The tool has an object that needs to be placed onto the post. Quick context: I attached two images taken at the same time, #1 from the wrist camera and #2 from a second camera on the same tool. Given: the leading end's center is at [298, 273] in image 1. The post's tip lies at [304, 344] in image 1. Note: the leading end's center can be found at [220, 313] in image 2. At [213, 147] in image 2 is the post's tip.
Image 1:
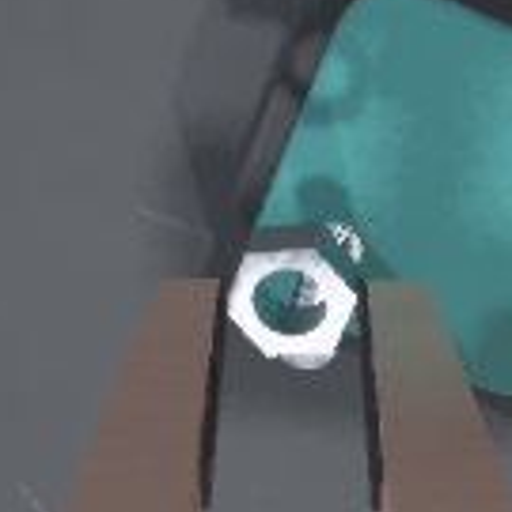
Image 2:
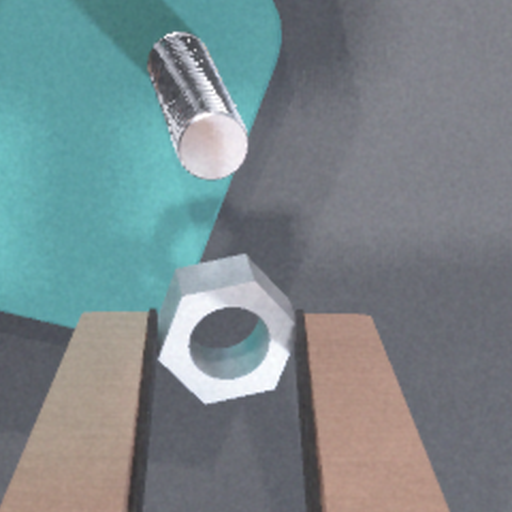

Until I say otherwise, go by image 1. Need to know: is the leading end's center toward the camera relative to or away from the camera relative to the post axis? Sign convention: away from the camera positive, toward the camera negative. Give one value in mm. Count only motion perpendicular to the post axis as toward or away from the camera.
-14.5

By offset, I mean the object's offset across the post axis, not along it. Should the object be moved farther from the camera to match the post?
Yes

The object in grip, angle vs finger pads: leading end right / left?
Right
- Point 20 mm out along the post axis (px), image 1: [275, 433]
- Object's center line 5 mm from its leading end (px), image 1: [292, 295]
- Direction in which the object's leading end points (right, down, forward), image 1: [0.15, -0.52, 0.84]
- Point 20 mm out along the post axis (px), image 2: [246, 226]
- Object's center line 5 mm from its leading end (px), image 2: [227, 335]
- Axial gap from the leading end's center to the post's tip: 9.5 mm
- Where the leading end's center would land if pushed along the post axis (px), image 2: [207, 273]
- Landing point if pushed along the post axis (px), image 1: [311, 237]

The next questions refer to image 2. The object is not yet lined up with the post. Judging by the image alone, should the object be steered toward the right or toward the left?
Toward the right
